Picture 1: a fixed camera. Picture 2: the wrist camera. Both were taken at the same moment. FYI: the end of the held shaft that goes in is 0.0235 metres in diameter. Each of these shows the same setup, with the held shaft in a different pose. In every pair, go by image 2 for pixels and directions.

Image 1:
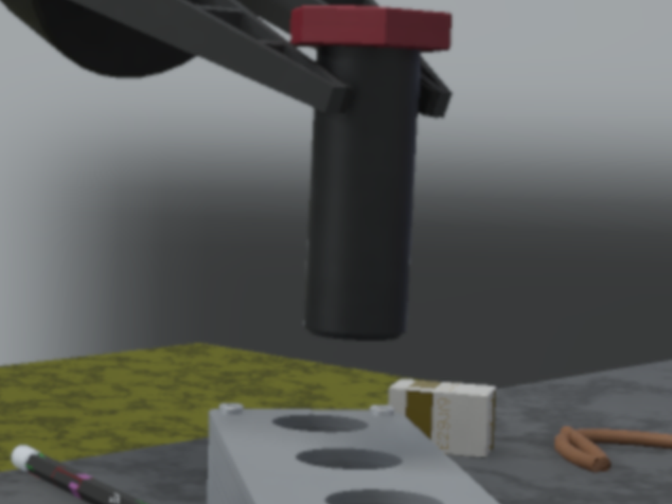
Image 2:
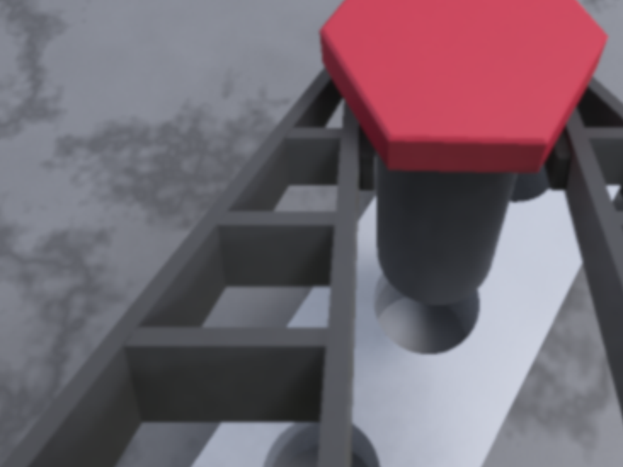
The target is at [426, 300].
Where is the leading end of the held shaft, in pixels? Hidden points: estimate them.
[434, 250]

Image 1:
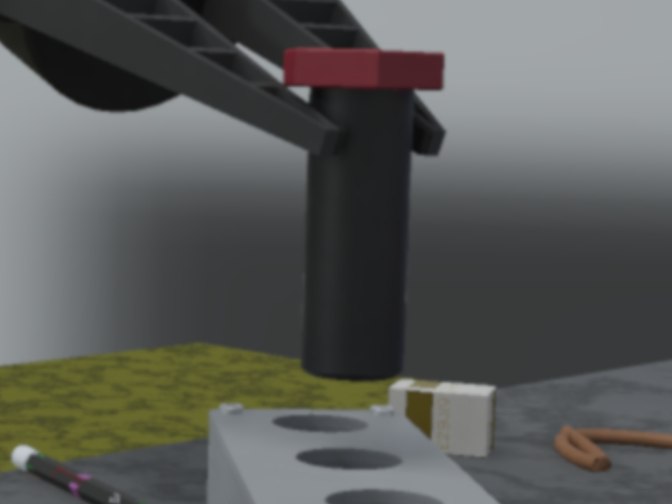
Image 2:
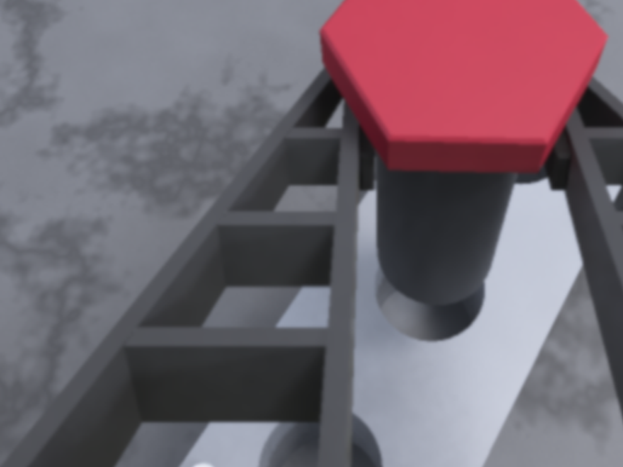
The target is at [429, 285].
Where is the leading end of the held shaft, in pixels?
[434, 250]

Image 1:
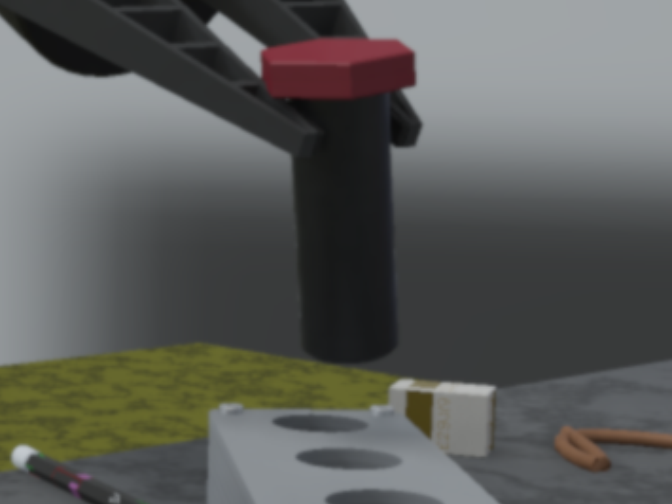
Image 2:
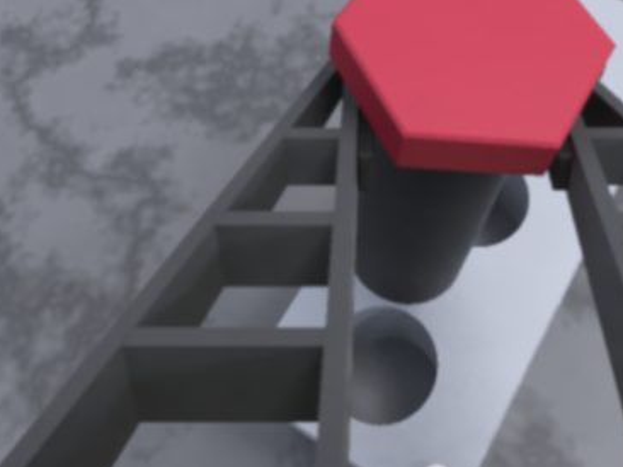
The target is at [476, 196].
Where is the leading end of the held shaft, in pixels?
[404, 250]

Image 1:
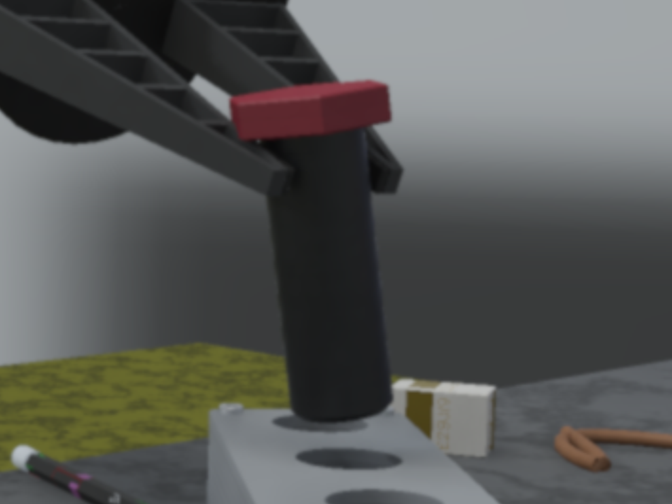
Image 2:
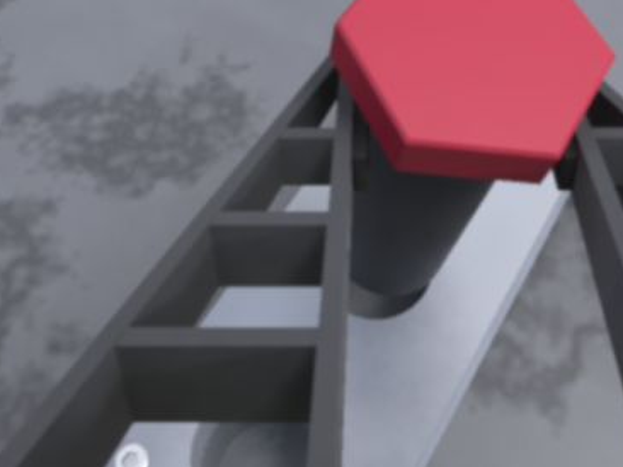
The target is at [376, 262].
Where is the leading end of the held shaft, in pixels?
[387, 241]

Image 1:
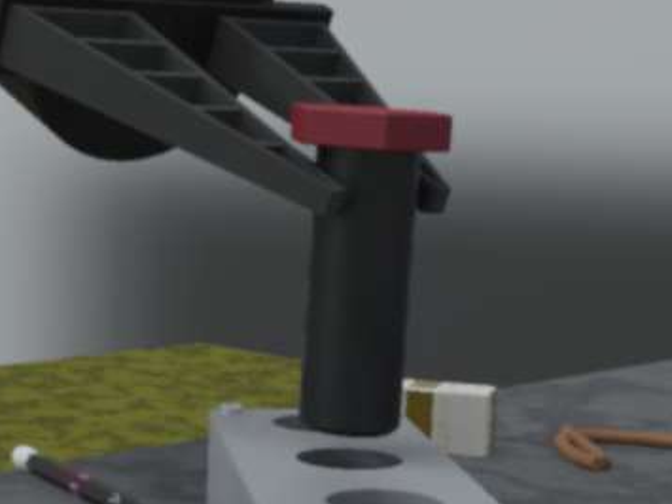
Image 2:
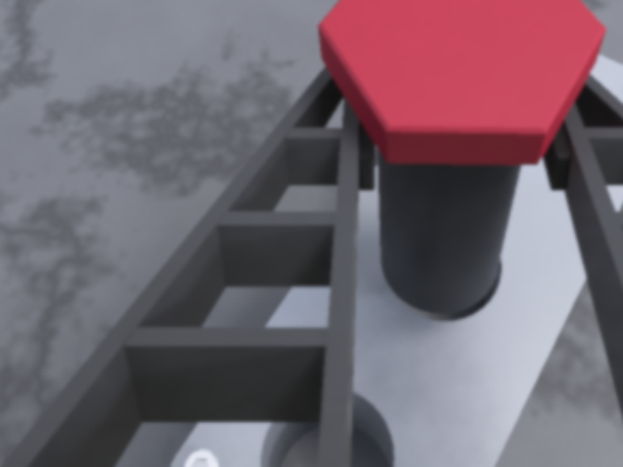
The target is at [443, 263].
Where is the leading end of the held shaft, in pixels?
[438, 260]

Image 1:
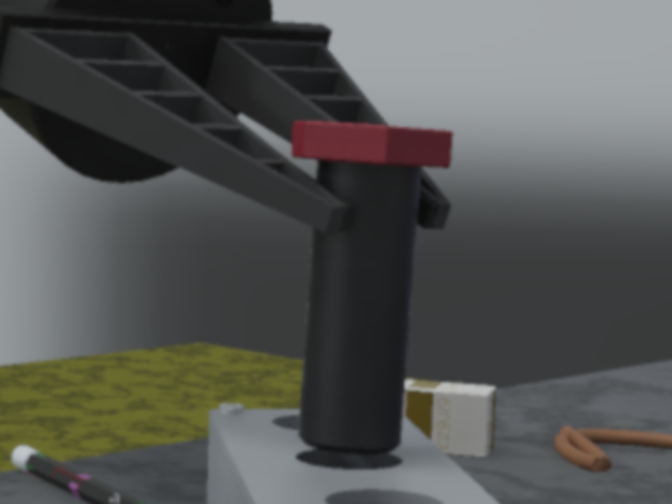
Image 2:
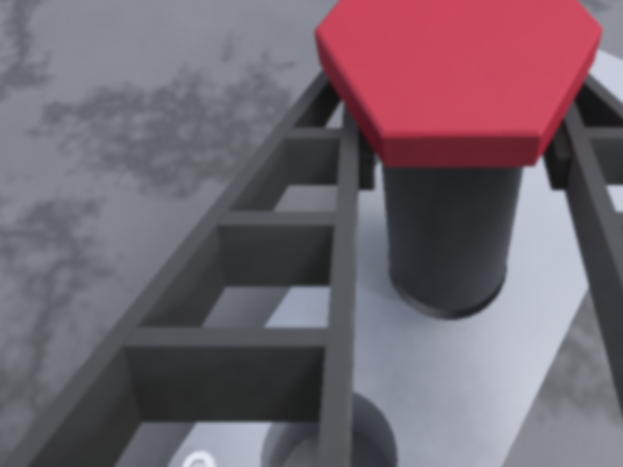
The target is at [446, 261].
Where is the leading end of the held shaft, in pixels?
[447, 256]
